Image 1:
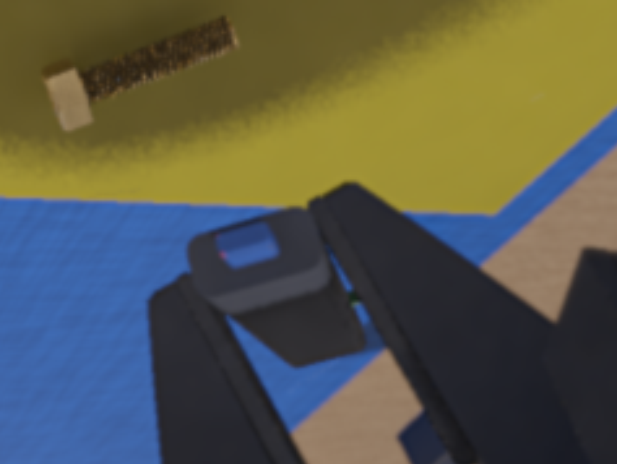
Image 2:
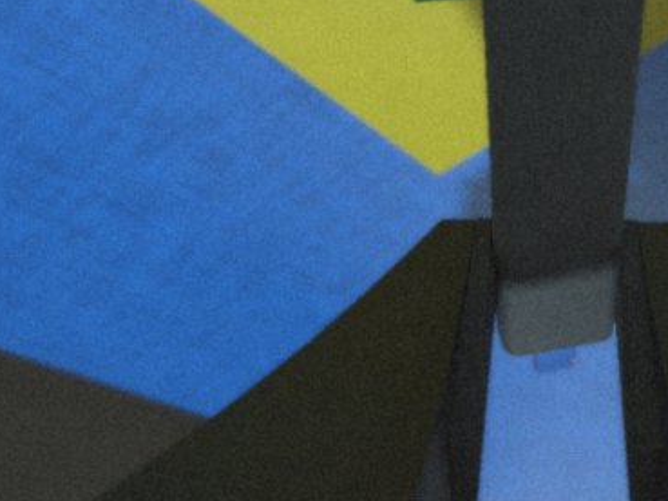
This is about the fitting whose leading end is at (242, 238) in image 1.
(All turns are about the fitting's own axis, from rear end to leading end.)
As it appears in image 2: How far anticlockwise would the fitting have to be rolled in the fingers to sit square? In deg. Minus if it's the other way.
-14
